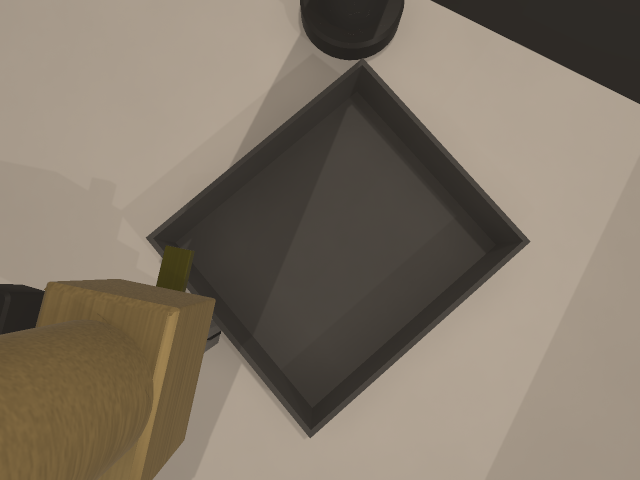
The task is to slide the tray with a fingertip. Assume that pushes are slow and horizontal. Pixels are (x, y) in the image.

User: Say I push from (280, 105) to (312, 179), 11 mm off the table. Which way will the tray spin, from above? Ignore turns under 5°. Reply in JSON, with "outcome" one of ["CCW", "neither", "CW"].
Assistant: {"outcome": "neither"}
